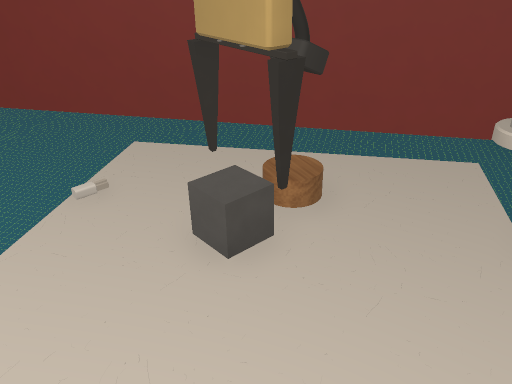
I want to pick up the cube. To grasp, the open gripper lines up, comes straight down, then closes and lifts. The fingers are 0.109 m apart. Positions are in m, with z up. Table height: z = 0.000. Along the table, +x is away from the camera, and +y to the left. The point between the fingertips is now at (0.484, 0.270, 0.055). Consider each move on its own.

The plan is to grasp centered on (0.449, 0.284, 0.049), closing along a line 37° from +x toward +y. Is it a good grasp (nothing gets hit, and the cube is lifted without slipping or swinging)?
Yes.

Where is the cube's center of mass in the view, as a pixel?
(231, 209)

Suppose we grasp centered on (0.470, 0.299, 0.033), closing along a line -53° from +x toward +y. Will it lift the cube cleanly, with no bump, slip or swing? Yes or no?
Yes

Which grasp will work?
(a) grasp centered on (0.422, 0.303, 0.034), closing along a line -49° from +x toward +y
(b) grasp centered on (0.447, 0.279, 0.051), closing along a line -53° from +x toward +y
(b)

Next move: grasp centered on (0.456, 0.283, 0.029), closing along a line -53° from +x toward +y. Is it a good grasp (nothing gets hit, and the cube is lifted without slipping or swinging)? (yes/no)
yes

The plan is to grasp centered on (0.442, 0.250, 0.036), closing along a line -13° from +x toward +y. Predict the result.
It slips out as the fingers close.

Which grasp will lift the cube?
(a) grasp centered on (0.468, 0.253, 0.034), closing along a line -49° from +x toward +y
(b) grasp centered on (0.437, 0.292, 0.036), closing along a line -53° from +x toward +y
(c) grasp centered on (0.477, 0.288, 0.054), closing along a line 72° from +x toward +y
(b)

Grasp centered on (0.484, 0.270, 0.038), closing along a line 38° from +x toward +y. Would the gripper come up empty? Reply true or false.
true

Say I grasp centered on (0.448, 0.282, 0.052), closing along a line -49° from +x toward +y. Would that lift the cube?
Yes.
